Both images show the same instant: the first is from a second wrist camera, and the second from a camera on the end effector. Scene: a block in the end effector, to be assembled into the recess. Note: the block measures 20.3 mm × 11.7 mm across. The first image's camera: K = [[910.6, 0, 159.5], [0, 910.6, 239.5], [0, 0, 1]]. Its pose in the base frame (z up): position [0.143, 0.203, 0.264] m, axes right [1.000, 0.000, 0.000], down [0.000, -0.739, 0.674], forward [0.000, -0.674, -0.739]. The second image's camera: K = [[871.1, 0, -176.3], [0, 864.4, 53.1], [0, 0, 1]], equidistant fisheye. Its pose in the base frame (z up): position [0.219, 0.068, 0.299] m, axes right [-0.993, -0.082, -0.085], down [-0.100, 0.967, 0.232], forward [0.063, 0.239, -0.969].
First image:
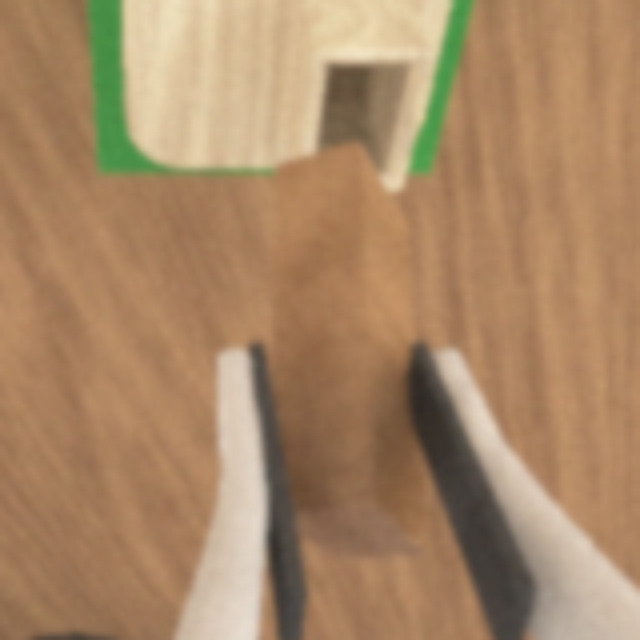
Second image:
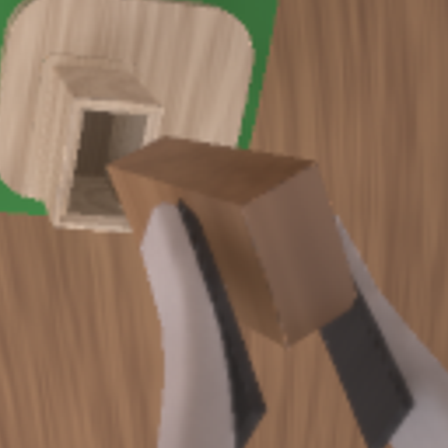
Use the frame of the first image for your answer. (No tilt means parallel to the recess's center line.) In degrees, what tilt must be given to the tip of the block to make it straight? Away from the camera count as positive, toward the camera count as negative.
+13°
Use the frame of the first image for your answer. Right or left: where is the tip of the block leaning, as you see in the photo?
right
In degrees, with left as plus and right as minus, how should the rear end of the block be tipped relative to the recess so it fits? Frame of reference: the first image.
-10°
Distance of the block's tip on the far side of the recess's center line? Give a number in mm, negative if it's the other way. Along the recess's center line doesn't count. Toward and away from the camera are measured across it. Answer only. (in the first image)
-2
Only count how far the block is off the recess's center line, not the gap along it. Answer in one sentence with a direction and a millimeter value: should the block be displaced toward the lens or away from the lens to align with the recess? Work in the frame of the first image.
It should be displaced 2 mm away from the lens.
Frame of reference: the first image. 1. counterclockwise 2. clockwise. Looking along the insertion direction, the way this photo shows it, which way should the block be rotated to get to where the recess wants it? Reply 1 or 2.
2
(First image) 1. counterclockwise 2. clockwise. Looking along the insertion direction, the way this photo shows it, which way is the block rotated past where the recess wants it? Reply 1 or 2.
1
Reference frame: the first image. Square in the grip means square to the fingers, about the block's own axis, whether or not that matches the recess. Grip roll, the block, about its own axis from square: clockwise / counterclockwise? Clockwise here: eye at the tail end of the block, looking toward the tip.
Counterclockwise
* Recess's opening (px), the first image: (360, 126)
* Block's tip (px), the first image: (344, 192)
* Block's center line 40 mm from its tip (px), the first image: (350, 470)
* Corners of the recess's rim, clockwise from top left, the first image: (328, 67), (413, 67), (389, 179), (312, 179)
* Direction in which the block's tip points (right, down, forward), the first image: [0.09, -0.84, 0.53]
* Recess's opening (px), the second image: (108, 167)
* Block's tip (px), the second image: (155, 203)
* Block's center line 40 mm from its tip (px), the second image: (274, 246)
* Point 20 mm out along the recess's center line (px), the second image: (134, 210)
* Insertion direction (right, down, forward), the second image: [0.09, -0.23, 0.97]
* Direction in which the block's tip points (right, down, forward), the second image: [-0.03, 0.02, 1.00]
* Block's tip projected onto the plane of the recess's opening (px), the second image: (133, 169)
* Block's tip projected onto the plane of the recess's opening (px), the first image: (328, 126)
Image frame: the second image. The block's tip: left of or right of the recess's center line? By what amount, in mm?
Right, 5 mm
